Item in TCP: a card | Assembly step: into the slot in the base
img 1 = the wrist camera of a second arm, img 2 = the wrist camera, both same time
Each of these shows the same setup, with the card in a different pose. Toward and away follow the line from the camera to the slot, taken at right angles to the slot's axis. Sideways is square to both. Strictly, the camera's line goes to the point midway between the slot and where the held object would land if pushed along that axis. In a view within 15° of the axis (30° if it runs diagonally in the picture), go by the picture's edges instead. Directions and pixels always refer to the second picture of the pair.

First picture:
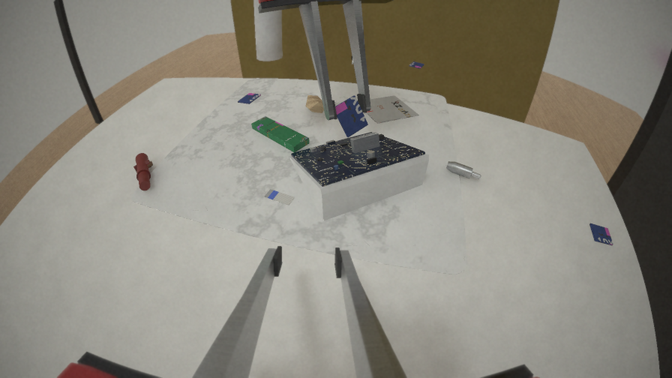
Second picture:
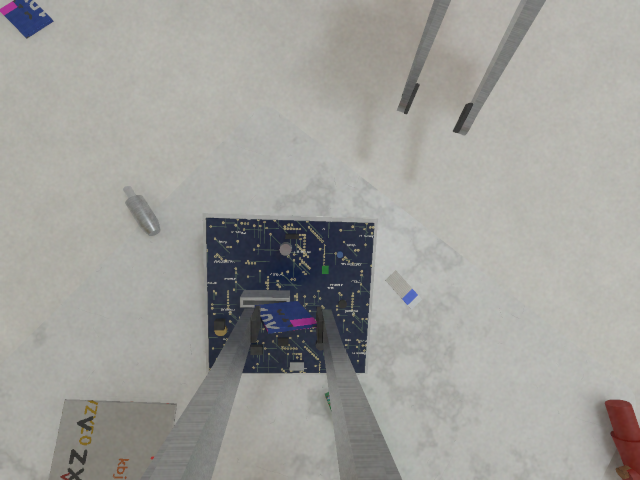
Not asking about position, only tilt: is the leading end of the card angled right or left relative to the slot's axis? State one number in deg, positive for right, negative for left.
-17.5

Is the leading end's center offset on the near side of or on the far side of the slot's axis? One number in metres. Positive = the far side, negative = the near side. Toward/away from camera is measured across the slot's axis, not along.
-0.003

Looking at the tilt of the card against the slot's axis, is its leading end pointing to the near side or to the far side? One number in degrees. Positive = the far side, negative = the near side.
5.1
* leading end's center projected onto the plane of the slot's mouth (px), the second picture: (277, 300)

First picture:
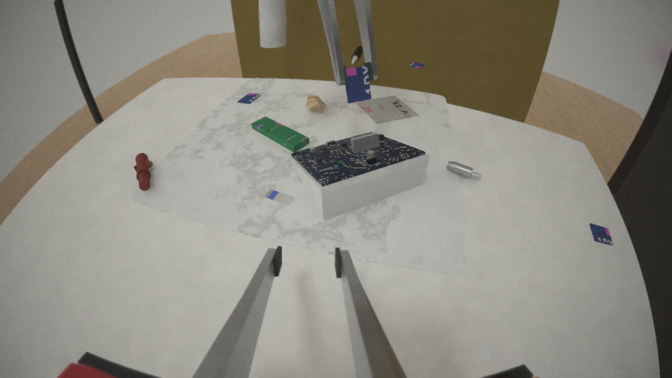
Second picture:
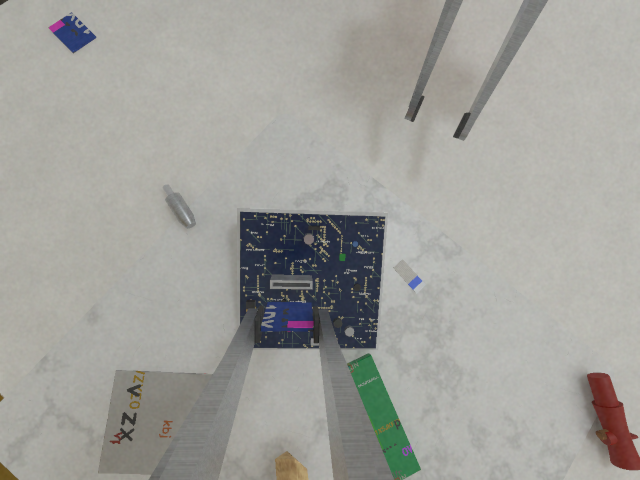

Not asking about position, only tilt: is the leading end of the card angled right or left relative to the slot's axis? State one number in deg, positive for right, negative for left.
0.0

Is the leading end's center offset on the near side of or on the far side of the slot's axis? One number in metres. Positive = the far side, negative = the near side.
0.000

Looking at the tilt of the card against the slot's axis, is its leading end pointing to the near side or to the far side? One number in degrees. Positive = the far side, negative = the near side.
0.0
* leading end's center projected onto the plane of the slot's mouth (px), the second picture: (291, 285)

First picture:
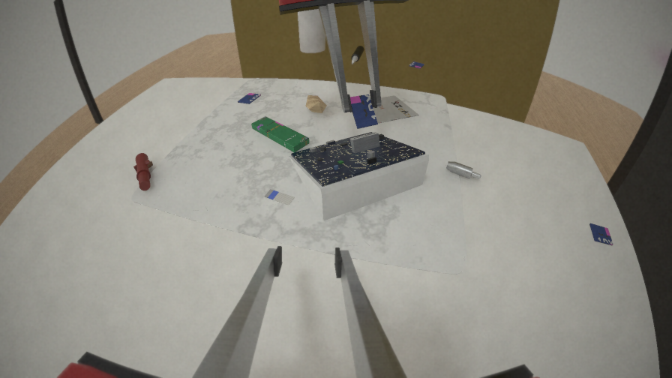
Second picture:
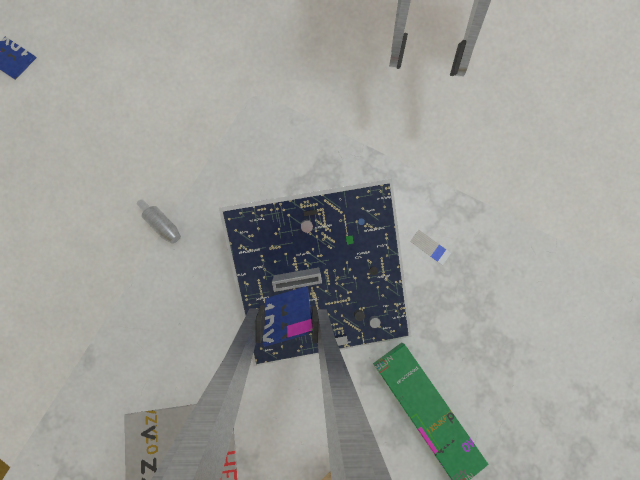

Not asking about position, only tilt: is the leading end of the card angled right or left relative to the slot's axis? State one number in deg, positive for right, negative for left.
-5.0

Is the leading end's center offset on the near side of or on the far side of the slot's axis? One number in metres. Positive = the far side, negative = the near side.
0.004

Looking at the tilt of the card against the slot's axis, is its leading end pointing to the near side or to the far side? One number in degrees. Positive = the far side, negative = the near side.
-20.7
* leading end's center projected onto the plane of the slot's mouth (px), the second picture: (287, 289)

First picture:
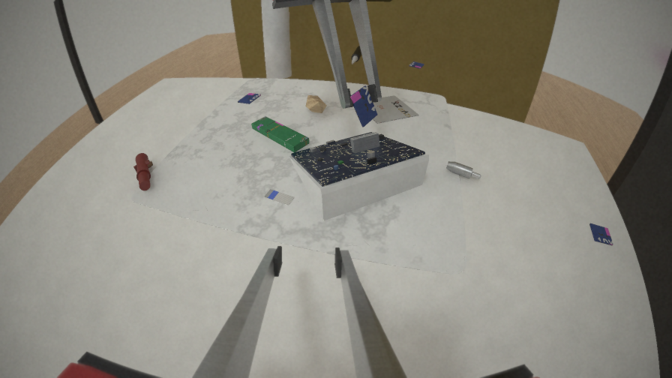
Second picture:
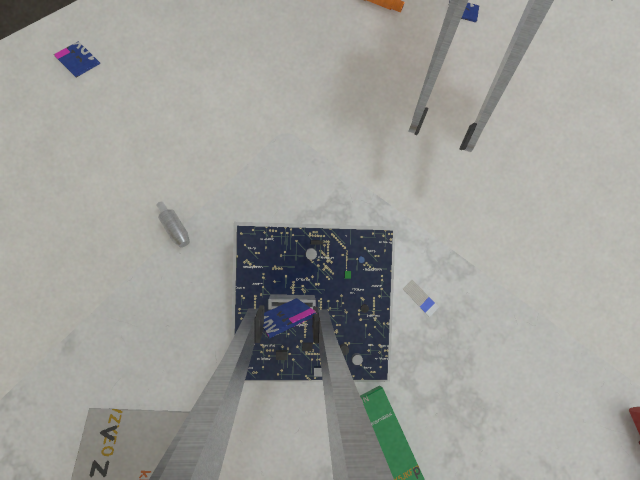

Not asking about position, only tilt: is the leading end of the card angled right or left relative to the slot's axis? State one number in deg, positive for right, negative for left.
-16.6

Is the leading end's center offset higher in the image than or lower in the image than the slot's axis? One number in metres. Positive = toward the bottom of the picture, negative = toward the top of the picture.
-0.001

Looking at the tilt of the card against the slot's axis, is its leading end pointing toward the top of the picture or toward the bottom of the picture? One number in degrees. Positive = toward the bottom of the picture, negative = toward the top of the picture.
0.5
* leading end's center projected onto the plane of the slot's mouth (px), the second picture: (279, 302)

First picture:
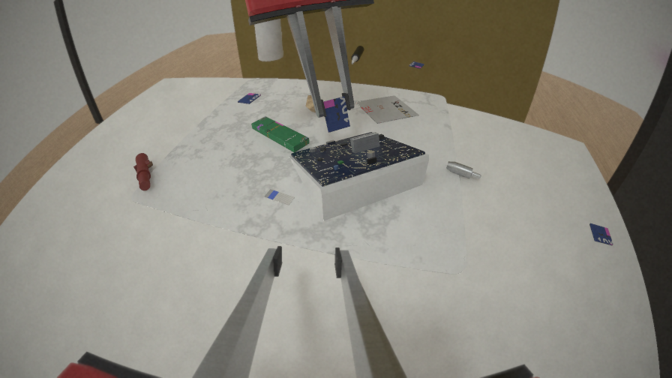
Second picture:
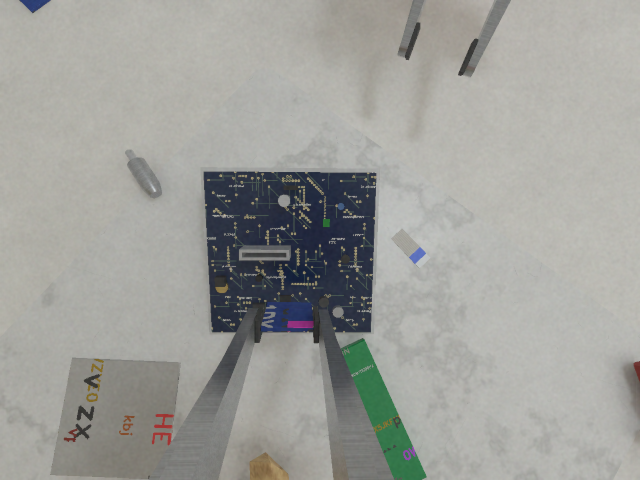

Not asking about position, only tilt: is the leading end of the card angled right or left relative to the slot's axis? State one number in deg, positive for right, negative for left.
-2.5

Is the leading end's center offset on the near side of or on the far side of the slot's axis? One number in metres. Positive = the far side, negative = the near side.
0.019

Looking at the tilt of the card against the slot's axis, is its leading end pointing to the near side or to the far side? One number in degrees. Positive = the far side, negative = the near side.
1.1
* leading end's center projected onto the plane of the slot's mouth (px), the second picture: (290, 300)

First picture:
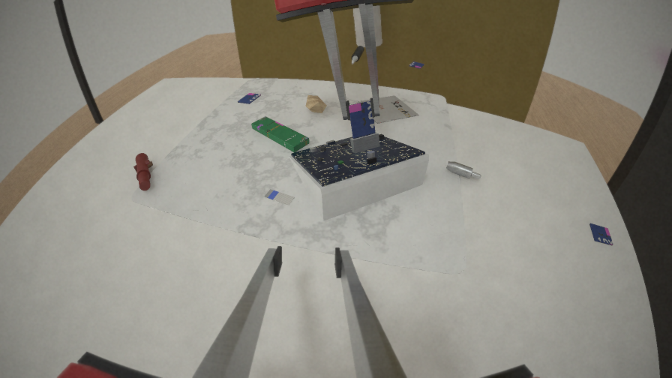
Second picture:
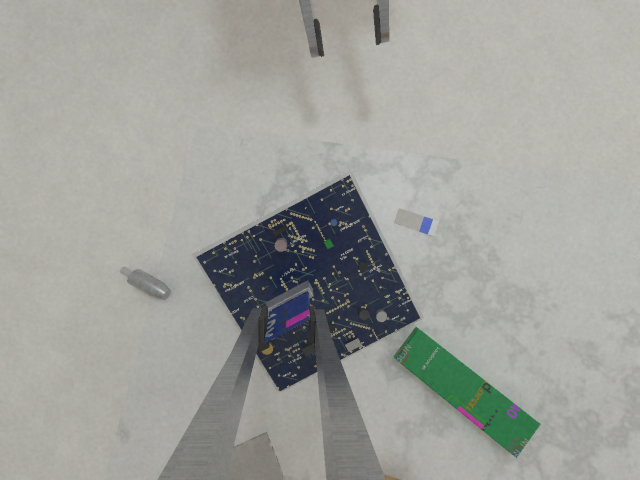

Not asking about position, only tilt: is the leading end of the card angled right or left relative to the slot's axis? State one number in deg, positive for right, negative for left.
0.0

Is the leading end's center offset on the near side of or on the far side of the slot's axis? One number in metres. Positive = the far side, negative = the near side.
0.000

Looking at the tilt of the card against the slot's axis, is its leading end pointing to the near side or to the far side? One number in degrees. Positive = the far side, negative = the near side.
0.0
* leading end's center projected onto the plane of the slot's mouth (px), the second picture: (289, 303)
